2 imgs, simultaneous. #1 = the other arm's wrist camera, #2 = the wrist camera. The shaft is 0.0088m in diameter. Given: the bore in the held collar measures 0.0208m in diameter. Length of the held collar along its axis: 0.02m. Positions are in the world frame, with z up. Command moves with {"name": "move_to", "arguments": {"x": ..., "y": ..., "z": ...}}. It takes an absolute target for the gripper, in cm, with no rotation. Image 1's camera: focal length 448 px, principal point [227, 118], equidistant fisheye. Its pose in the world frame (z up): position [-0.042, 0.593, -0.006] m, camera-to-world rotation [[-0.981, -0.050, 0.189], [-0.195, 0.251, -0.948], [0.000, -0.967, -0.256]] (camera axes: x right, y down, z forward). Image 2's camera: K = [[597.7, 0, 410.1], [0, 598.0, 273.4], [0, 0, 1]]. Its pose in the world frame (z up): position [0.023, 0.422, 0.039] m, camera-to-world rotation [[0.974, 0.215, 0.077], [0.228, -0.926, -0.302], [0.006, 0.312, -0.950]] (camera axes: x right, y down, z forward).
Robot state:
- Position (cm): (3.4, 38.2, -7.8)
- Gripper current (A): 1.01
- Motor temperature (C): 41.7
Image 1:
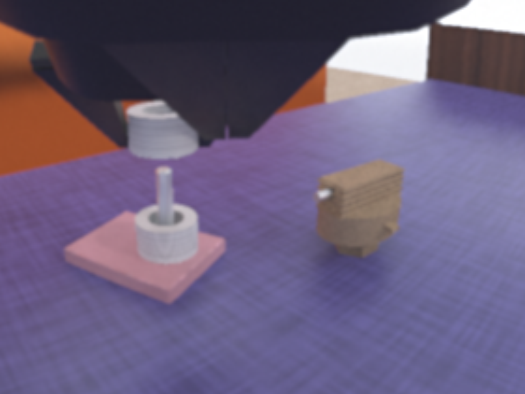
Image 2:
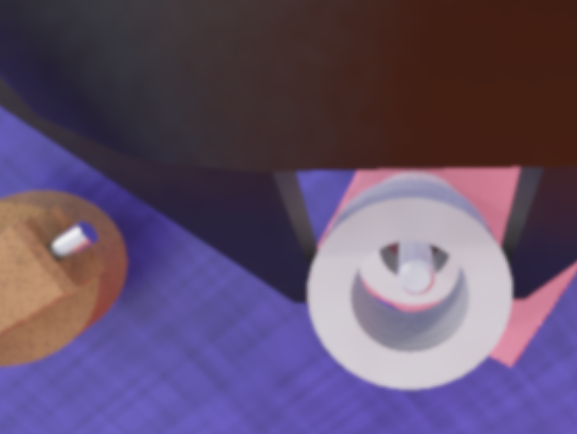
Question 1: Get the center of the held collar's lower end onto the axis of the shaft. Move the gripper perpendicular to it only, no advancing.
{"name": "move_to", "arguments": {"x": 3.8, "y": 37.4, "z": -7.8}}
